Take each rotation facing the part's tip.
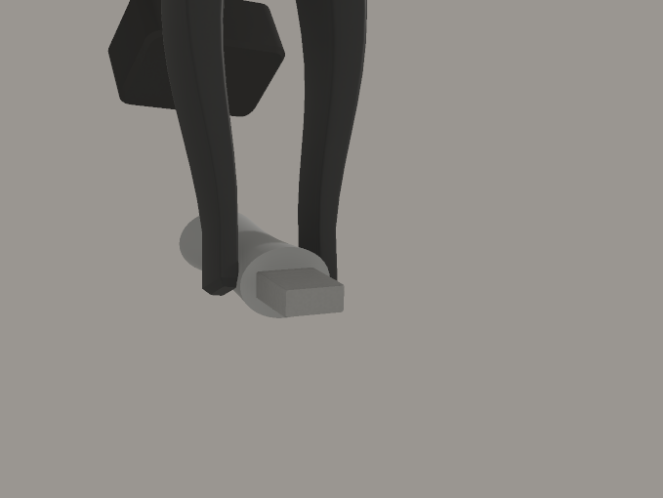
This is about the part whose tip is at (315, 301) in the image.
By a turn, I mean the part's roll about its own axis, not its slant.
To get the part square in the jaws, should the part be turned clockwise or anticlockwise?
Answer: clockwise
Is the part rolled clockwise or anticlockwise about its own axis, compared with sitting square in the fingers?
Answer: anticlockwise
